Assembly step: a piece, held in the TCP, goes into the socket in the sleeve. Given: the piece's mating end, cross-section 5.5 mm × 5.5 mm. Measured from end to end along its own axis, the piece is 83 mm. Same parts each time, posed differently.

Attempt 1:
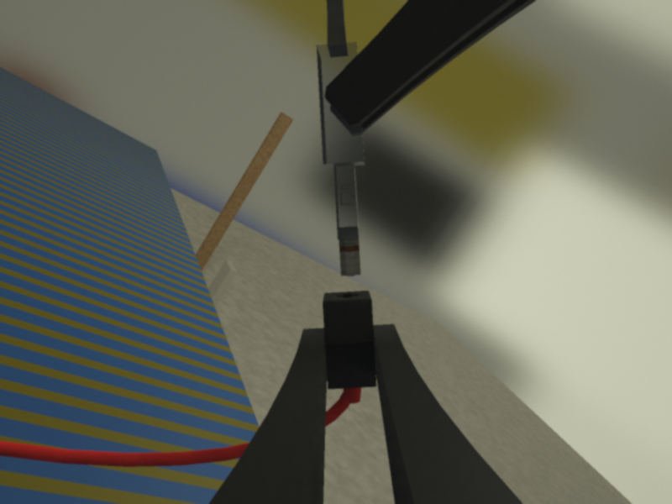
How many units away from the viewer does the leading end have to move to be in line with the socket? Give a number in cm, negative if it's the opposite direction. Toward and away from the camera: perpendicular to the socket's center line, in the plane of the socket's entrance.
-0.3
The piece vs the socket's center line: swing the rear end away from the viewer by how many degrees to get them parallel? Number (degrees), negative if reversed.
0
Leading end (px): (350, 275)
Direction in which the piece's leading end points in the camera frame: [0.06, 0.99, 0.10]

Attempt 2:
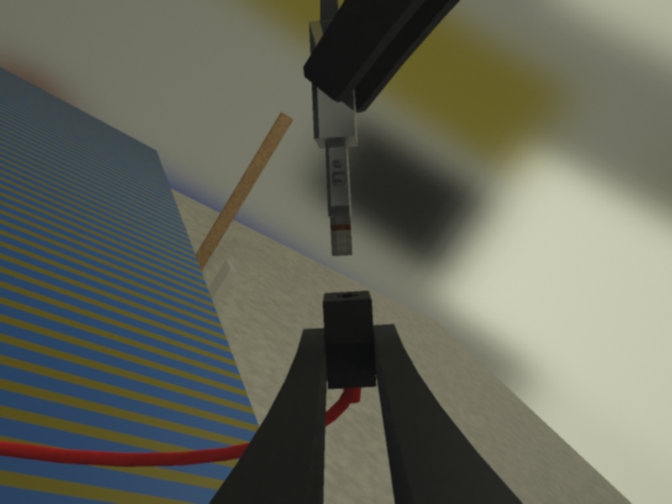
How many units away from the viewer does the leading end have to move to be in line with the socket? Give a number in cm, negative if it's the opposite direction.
0.1
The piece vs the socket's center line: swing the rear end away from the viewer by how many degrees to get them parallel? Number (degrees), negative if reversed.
-5
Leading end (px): (342, 255)
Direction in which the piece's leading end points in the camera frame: [0.05, 1.00, 0.01]

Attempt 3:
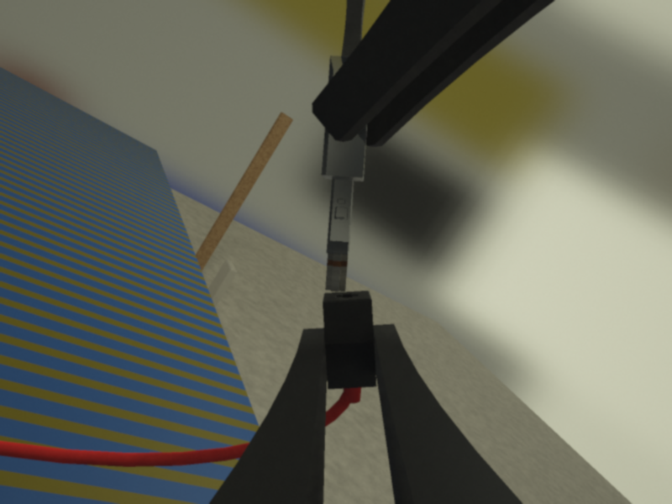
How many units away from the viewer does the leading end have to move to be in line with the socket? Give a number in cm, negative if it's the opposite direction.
0.0
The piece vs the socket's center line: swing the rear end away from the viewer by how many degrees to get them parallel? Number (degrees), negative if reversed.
-2
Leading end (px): (335, 290)
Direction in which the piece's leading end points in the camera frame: [-0.07, 1.00, 0.07]

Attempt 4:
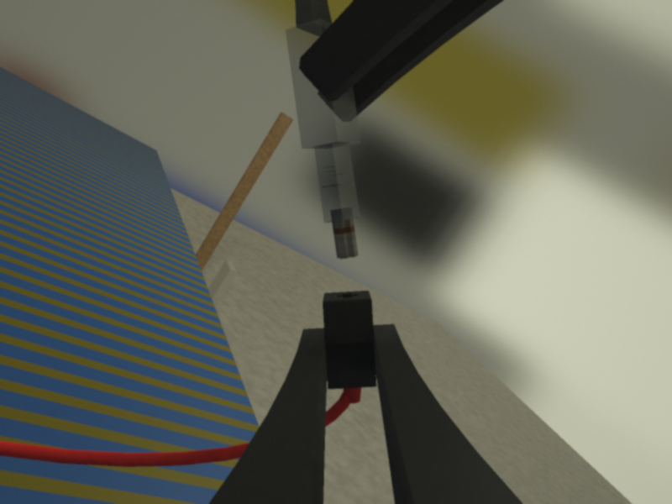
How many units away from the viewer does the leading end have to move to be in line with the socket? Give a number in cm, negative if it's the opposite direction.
-0.2
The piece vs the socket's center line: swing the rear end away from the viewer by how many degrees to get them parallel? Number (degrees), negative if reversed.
1
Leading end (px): (347, 257)
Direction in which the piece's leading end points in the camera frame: [0.14, 0.98, 0.11]
